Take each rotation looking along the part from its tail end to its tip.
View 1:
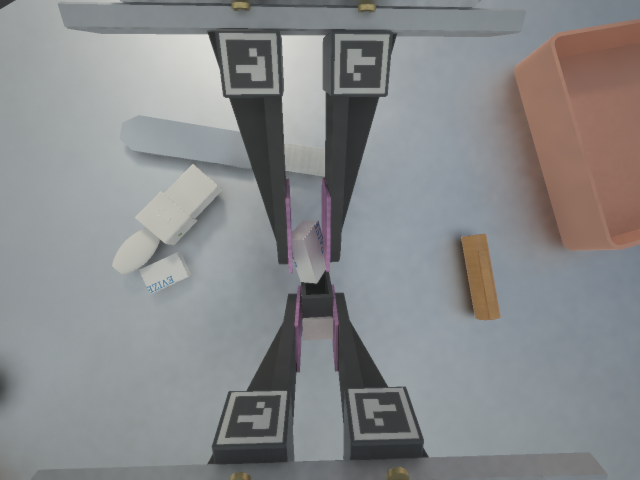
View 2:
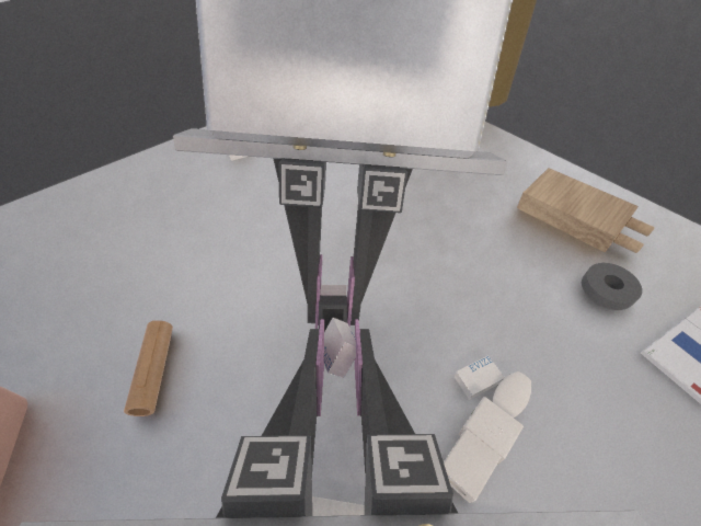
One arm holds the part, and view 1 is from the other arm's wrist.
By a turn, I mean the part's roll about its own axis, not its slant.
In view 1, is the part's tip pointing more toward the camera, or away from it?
Away
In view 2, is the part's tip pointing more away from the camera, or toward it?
Away
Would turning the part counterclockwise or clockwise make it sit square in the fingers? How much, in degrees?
Counterclockwise, 29 deg
